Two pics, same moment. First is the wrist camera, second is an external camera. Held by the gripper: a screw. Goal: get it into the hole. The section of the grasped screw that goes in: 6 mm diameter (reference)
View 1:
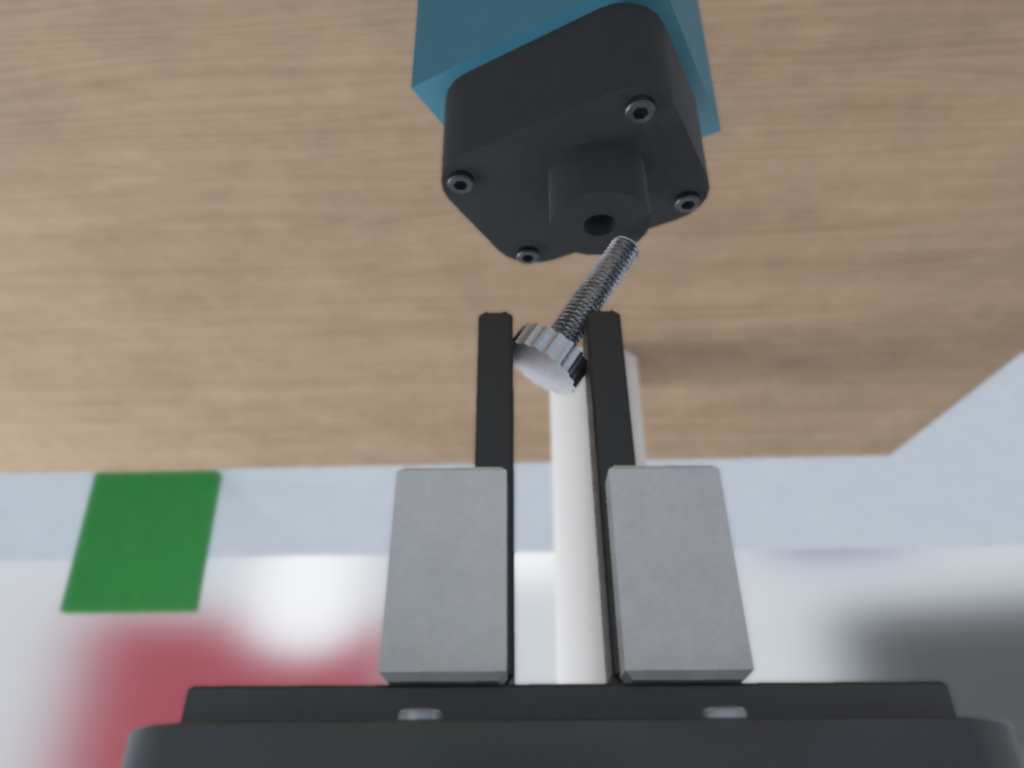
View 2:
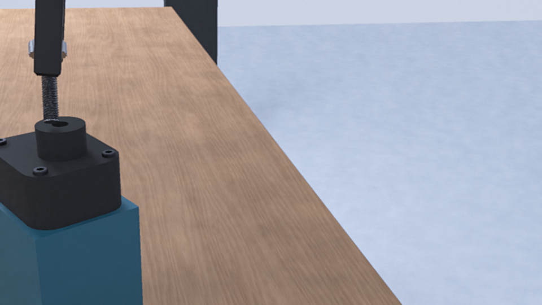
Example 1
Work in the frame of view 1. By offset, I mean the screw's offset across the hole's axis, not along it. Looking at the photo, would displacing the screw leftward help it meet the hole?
Yes

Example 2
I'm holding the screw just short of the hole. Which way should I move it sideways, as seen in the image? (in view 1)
Left.

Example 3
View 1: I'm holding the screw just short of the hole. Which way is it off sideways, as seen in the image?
Right.

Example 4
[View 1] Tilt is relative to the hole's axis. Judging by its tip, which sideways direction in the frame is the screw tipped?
Right

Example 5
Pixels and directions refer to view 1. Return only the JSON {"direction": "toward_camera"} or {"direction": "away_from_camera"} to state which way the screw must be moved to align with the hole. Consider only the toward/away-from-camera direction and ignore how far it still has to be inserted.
{"direction": "toward_camera"}

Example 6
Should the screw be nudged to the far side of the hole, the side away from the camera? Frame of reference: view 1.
No
